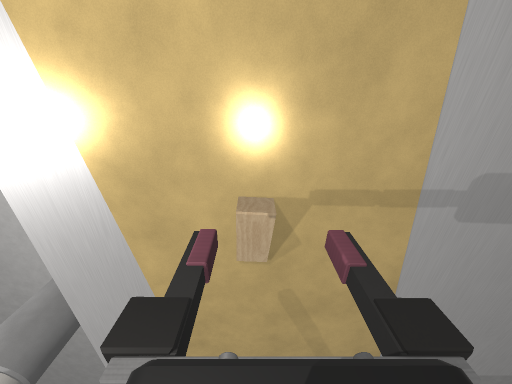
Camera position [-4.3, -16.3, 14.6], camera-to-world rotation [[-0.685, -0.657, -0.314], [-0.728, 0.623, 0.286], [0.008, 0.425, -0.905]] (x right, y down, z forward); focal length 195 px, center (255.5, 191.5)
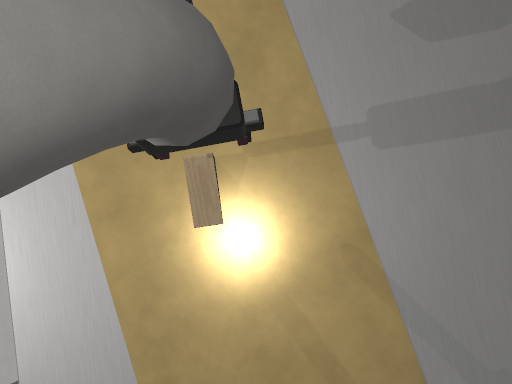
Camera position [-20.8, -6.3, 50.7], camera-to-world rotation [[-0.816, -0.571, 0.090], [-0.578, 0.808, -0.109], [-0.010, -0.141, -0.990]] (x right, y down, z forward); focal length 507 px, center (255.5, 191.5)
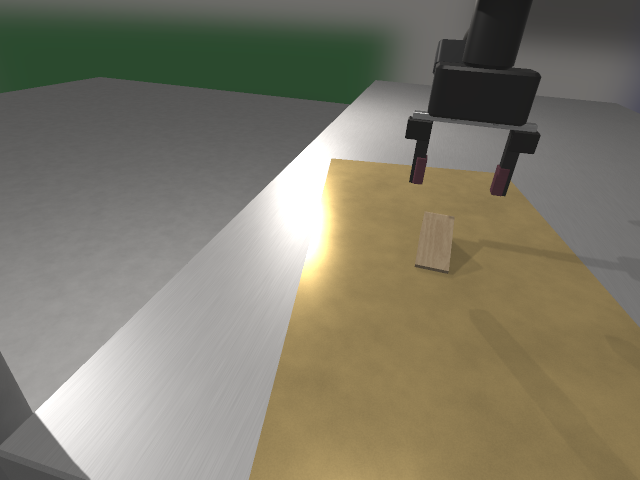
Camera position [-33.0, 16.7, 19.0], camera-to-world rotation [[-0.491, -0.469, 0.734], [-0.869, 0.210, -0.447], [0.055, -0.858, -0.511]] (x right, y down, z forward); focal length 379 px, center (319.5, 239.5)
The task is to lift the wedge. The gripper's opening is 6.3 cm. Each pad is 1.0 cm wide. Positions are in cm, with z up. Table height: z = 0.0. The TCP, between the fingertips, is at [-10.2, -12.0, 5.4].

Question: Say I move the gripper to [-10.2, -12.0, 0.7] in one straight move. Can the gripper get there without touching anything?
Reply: Yes.

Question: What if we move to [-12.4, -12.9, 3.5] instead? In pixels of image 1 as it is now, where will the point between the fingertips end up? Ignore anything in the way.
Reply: [300, 231]

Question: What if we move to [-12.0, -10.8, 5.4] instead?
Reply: [276, 265]
